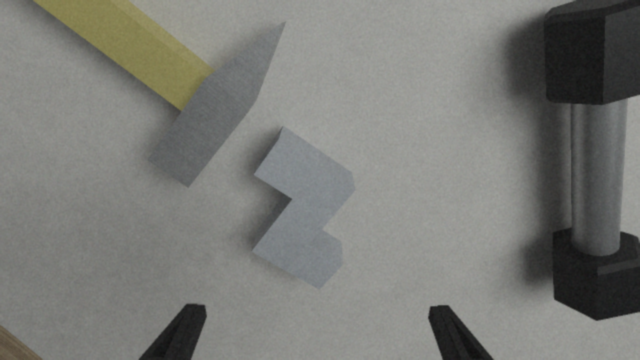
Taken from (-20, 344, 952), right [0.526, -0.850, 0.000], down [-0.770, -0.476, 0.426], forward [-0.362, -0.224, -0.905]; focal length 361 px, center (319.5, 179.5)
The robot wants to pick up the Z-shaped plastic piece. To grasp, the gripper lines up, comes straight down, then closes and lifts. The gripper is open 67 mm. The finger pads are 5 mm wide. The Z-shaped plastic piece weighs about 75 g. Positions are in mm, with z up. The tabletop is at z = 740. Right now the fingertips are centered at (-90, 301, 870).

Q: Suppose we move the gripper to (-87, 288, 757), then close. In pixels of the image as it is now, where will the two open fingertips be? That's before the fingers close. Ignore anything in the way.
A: (283, 172) and (397, 173)

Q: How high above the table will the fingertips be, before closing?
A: 17 mm

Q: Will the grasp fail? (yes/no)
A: yes

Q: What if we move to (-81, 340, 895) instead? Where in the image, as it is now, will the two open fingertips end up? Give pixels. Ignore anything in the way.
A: (16, 301) and (342, 303)

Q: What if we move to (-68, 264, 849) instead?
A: (344, 268) and (533, 269)
